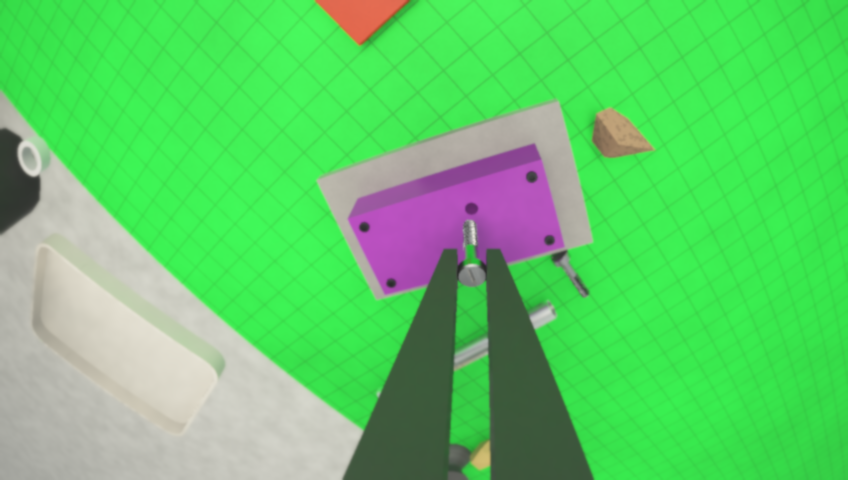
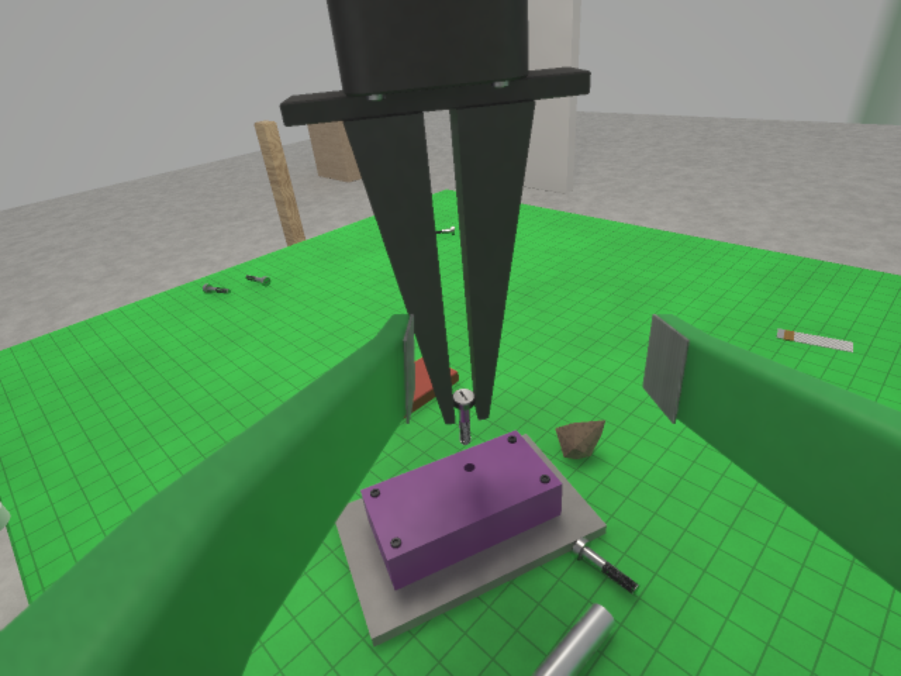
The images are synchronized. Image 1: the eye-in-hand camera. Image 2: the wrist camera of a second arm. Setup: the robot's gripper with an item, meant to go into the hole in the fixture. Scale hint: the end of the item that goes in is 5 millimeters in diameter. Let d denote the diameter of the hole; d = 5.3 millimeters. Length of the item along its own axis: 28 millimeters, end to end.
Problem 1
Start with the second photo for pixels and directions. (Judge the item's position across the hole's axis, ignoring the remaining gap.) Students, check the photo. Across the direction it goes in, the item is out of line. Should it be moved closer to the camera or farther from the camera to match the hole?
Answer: Closer

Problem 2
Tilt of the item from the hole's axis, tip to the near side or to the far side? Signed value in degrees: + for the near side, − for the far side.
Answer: -7

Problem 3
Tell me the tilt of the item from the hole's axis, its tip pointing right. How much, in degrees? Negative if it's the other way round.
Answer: -2

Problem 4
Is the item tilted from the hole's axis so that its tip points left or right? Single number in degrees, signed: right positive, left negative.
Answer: -2

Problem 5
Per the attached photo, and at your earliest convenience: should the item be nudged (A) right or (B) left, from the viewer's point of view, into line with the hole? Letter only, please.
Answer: A

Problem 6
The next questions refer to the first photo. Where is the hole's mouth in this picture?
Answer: (471,208)

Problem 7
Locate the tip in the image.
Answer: (469,225)

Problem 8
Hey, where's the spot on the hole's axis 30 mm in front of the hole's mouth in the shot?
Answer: (471,247)

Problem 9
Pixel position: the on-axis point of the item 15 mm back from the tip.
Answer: (471,250)

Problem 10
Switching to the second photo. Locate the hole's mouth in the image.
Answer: (469,467)

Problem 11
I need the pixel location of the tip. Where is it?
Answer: (465,440)

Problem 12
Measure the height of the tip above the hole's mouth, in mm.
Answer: 15.7 mm

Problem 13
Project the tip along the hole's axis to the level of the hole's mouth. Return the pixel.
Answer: (467,466)

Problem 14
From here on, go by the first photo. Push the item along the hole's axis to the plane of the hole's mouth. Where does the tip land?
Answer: (469,206)

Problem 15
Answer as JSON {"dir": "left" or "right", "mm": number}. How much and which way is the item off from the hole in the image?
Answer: {"dir": "left", "mm": 0.7}
